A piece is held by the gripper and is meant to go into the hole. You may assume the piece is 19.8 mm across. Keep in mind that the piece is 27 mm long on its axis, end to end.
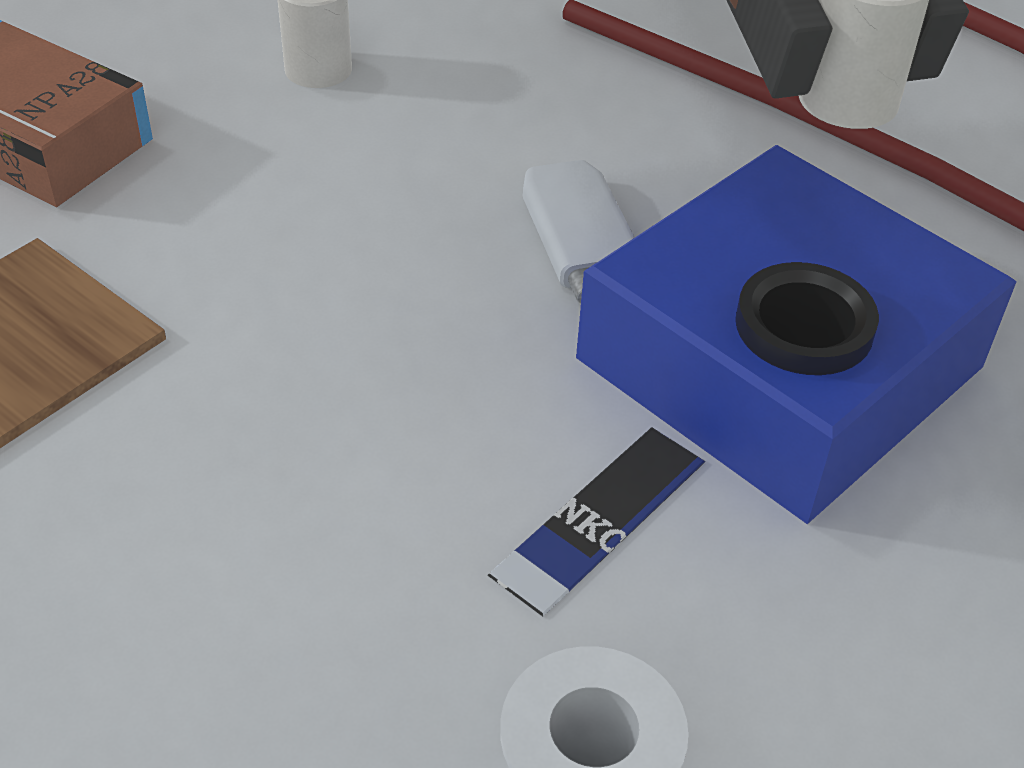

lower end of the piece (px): (848, 98)
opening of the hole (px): (808, 308)
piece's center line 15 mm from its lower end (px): (864, 32)
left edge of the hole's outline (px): (761, 297)
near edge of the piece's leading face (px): (841, 126)
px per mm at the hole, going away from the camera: 3.1
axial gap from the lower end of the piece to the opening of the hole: 42 mm
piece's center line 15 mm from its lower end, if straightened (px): (864, 32)
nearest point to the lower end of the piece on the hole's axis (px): (849, 146)
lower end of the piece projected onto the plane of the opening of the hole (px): (809, 259)
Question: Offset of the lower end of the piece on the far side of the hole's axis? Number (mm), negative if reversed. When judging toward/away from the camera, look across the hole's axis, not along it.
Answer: 16
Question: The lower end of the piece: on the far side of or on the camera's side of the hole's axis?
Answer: far side
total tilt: 0°
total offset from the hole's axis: 16 mm
